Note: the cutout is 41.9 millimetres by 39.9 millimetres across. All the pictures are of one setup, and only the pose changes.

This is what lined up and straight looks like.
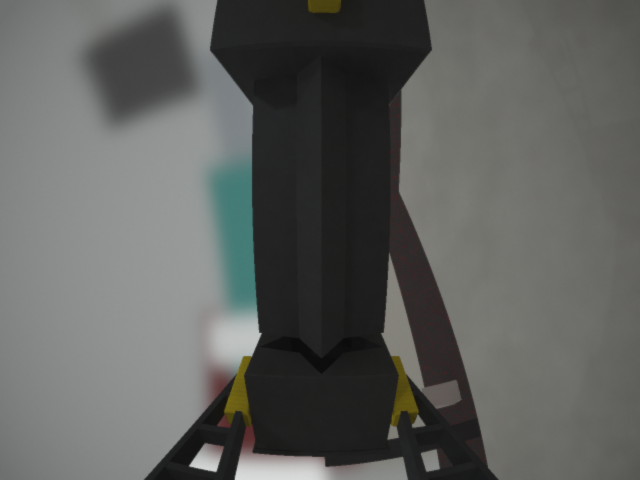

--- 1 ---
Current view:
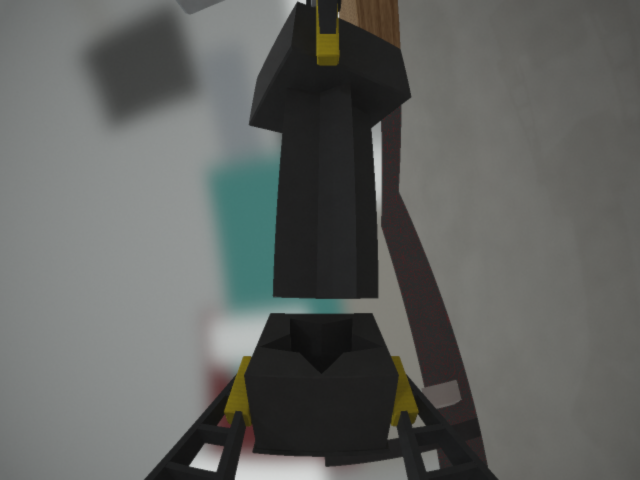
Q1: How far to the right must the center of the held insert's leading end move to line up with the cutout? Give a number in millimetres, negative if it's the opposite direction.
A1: -0.2

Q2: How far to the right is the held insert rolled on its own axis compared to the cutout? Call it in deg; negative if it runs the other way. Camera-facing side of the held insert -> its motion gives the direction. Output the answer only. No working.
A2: 27

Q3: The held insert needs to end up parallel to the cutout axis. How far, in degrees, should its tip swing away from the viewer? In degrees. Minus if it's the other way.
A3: 21

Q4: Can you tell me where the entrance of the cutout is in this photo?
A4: (321, 338)

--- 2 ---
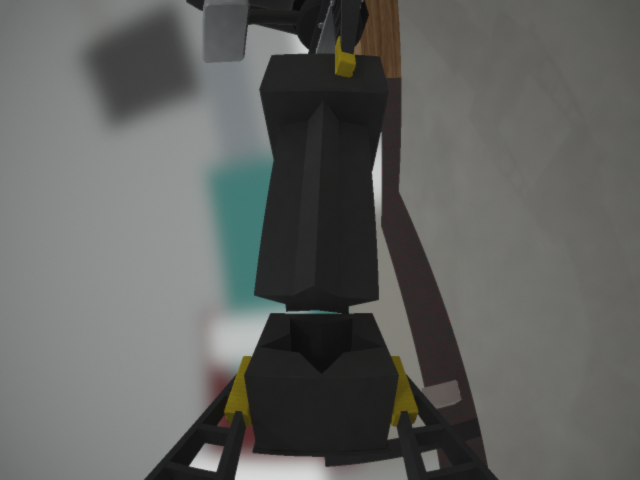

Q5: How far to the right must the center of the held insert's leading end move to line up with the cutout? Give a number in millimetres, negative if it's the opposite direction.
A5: 1.7

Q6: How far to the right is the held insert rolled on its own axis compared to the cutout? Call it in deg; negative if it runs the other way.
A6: -1

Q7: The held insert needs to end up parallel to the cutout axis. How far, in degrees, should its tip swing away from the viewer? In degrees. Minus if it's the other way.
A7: 34

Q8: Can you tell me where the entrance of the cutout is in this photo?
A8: (321, 338)

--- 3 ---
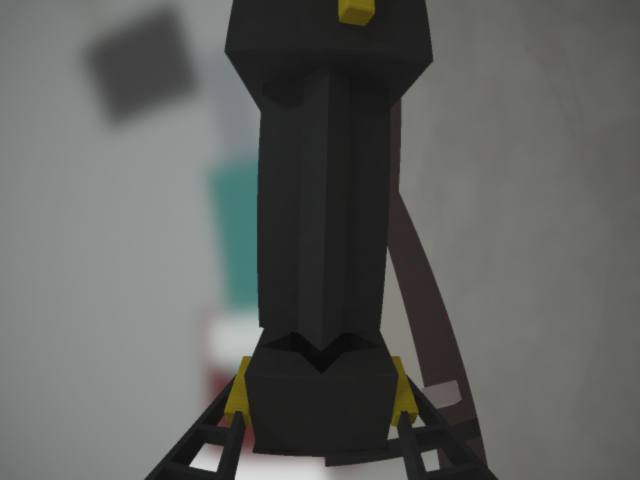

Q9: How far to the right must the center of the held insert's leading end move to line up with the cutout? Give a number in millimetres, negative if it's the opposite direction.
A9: 0.6

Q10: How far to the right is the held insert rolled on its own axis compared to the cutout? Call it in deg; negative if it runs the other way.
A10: 1

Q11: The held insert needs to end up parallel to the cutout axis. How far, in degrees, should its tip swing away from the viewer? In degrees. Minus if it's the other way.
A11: 1

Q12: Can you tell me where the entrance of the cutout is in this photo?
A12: (321, 338)

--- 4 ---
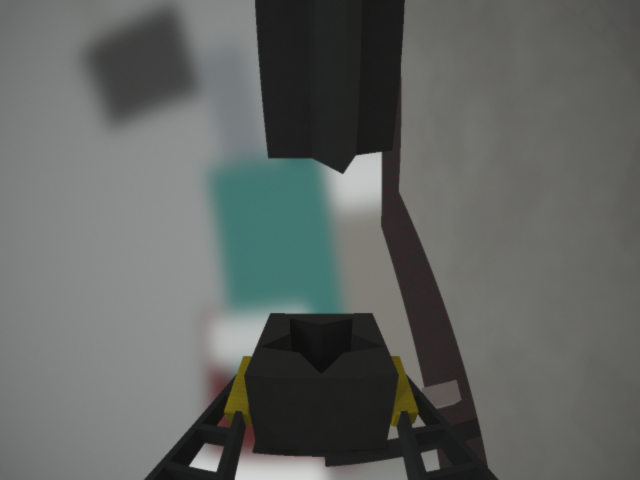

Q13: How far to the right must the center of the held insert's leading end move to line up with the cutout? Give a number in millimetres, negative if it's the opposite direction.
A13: -2.4

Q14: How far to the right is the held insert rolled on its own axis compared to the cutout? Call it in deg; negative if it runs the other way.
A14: 9

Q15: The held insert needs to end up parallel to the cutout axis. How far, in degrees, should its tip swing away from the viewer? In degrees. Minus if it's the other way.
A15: -33

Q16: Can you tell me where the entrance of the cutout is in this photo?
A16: (321, 338)

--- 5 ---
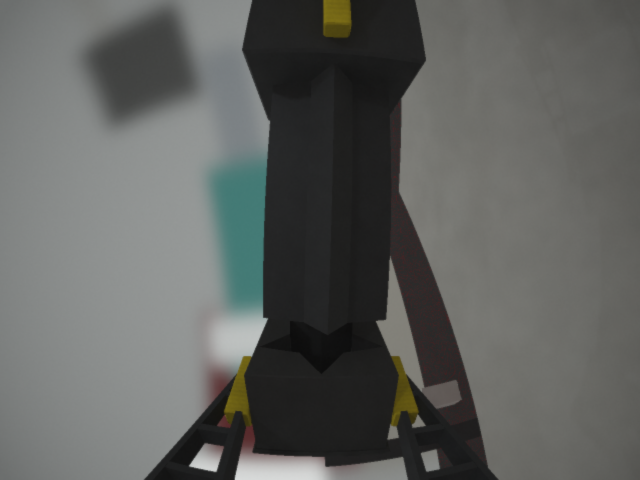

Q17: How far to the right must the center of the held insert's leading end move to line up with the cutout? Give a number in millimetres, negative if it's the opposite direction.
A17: -1.0

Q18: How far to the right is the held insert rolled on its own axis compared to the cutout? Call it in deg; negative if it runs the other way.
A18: 2

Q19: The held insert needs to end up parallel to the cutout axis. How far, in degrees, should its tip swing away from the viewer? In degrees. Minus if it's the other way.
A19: 8

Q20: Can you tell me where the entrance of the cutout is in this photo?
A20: (321, 338)

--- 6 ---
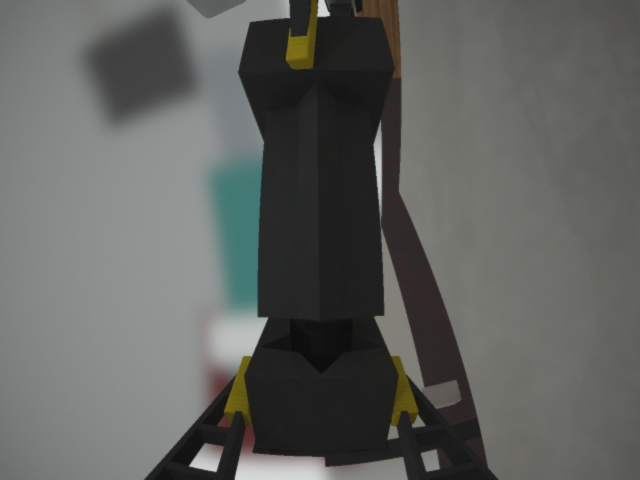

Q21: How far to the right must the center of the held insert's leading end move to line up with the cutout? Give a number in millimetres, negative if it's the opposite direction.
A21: 0.1

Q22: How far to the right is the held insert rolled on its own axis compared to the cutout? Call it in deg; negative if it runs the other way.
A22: -1

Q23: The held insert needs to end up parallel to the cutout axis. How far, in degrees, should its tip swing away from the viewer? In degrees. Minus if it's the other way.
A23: 21

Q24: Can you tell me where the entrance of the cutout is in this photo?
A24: (321, 338)

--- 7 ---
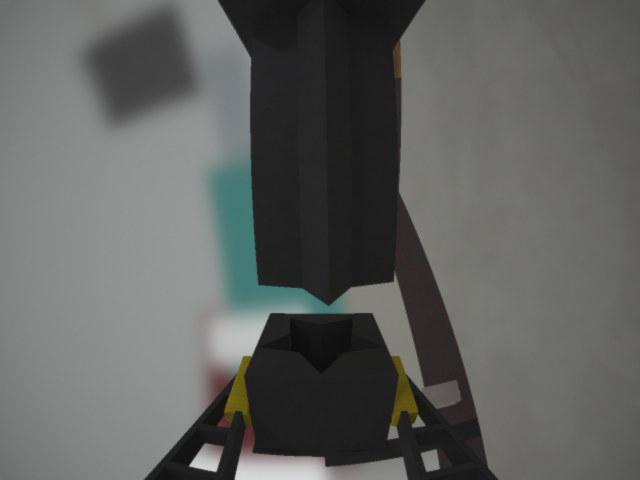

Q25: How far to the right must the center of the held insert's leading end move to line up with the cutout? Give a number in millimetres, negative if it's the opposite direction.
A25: -1.4

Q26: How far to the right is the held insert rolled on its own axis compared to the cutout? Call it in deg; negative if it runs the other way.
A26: 1

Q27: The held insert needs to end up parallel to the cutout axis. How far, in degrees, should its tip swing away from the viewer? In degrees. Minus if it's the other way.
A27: -4

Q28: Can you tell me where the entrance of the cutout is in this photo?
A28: (321, 338)
